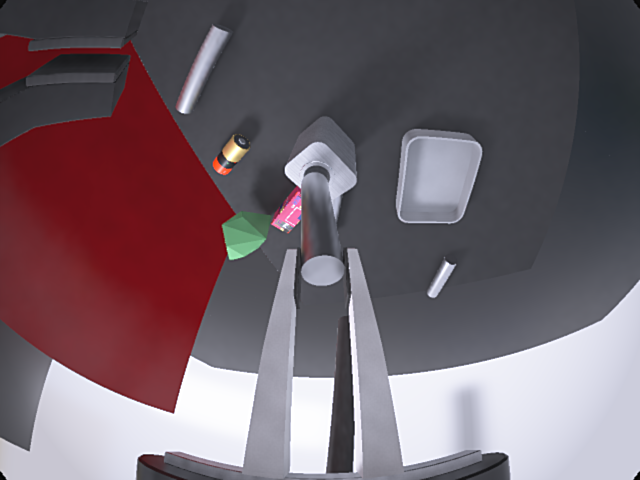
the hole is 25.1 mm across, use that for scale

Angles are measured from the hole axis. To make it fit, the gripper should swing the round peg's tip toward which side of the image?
Right
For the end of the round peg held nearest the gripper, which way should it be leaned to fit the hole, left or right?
left
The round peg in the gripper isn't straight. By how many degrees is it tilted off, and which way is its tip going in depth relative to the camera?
9°, tip away from the camera
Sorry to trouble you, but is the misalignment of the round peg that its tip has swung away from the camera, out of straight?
Yes
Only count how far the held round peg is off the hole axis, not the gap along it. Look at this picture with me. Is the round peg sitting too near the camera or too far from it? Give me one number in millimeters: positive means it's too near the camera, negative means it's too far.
-2 mm
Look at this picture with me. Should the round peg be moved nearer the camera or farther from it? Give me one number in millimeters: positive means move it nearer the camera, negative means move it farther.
+2 mm
